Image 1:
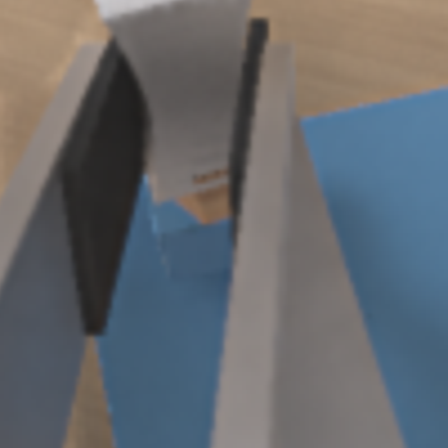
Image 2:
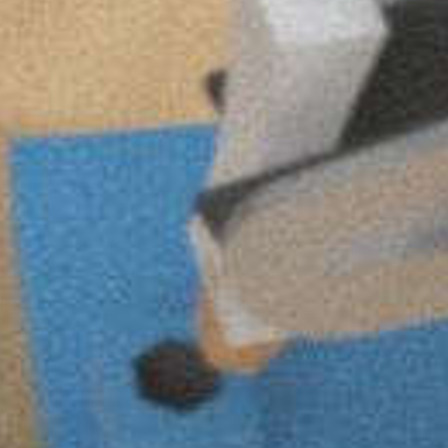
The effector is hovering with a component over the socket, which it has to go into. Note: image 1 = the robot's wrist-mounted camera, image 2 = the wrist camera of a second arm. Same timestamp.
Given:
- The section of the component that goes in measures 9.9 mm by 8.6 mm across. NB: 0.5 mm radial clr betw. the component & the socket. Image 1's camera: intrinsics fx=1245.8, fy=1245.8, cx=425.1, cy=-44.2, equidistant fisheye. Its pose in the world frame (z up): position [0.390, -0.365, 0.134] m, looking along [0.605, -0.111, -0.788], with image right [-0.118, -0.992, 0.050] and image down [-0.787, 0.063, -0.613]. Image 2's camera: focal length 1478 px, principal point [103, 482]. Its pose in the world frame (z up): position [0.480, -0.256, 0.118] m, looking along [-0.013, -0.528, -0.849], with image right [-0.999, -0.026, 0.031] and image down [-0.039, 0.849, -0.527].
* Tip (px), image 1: [214, 194]
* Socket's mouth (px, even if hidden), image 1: [208, 170]
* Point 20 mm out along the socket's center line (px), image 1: [192, 92]
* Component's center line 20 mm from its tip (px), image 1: [198, 115]
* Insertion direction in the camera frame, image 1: [-0.05, 0.61, 0.79]
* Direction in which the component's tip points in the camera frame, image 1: [-0.05, 0.61, 0.79]
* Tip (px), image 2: [238, 342]
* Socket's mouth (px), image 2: [177, 375]
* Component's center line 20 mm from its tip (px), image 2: [260, 217]
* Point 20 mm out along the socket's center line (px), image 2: [192, 256]
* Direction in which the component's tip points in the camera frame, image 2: [-0.03, 0.53, 0.85]
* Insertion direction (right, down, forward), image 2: [-0.03, 0.53, 0.85]
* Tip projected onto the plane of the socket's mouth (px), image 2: [233, 369]
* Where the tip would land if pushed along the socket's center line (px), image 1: [217, 210]

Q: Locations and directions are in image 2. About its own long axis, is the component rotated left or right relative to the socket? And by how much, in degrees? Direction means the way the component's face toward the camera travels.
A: 5.5° right

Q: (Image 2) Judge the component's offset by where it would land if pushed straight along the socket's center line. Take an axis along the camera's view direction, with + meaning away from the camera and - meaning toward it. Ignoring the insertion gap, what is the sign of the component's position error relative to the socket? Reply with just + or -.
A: +

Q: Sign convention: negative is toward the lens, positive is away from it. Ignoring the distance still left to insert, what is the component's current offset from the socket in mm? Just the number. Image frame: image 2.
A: 1.9

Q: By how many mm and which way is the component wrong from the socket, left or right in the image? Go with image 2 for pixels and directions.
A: 6.0 mm right
